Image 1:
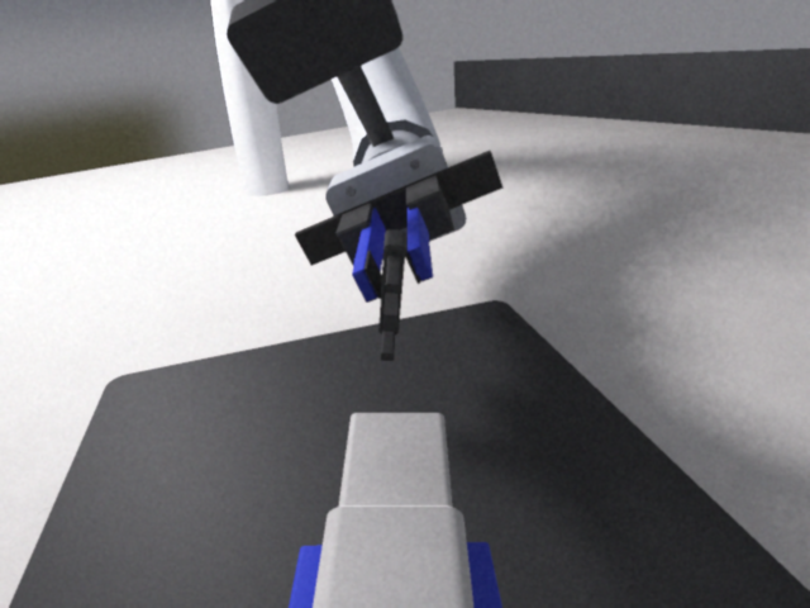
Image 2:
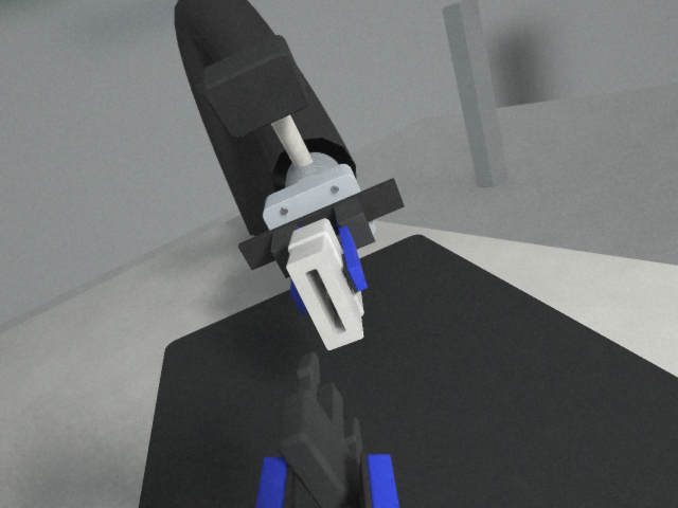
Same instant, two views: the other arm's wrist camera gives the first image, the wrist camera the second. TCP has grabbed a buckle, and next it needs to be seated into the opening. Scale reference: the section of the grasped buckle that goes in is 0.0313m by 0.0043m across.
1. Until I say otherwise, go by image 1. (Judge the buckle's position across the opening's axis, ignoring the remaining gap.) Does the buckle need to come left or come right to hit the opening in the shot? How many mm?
Right, 3.6 mm

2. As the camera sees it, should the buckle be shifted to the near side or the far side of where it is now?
the far side

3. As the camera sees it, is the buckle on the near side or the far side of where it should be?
the near side
